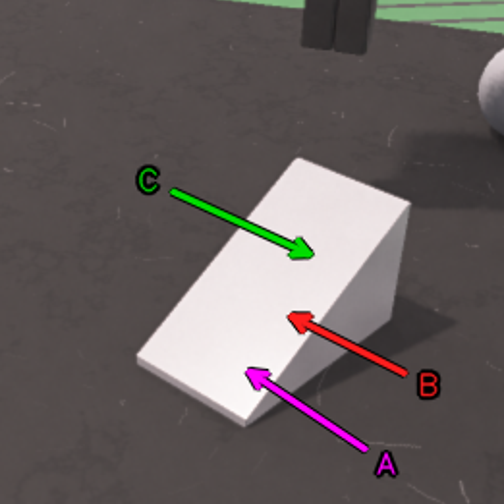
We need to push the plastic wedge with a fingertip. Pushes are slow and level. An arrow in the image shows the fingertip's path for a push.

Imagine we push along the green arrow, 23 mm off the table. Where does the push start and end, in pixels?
From (173, 191) to (309, 254)

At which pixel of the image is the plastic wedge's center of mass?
(293, 288)

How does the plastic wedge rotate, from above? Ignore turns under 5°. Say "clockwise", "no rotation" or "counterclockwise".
clockwise
